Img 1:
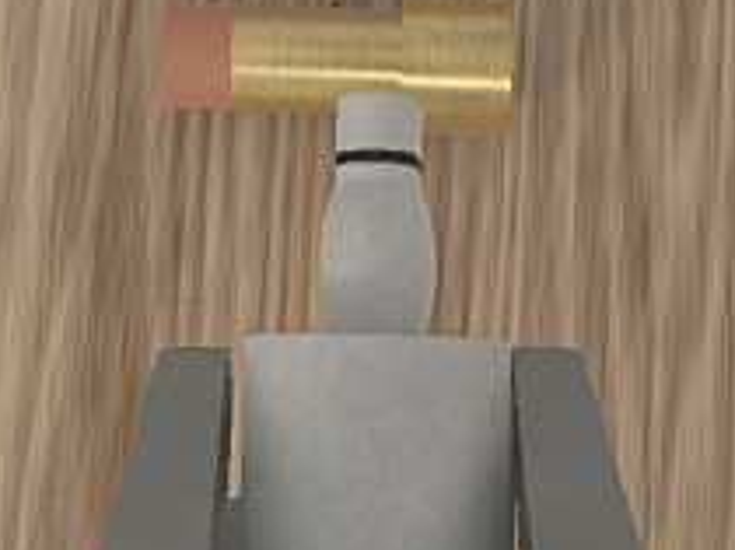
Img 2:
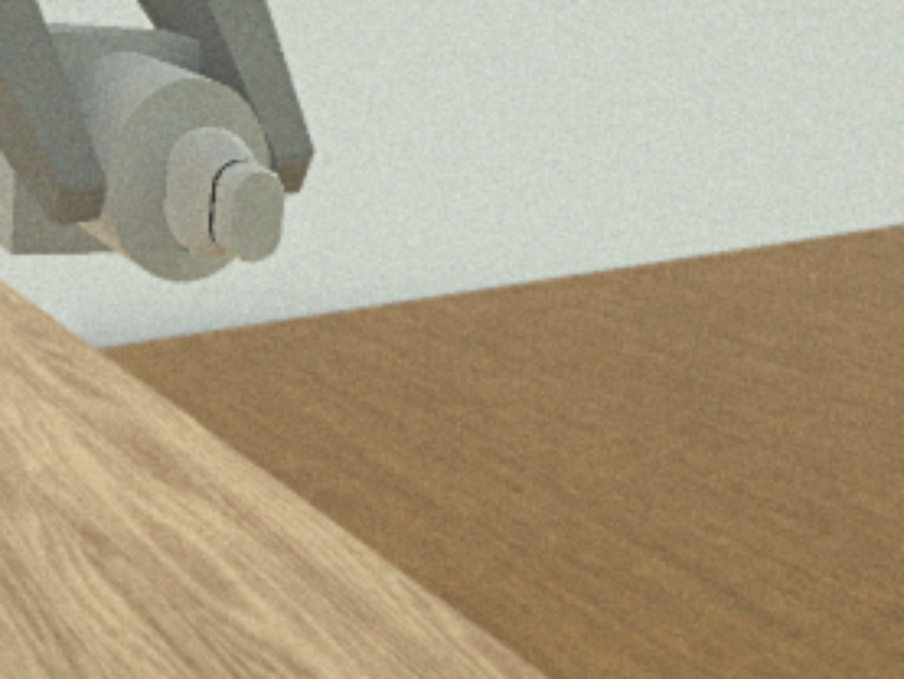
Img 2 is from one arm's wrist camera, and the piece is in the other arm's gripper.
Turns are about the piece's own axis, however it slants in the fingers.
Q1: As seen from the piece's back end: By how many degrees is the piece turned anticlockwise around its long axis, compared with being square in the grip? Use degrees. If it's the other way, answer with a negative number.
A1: 7.1
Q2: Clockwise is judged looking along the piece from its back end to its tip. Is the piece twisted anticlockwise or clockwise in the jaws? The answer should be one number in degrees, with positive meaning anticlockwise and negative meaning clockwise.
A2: 7.1
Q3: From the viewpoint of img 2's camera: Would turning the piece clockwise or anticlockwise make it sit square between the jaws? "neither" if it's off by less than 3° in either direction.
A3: anticlockwise
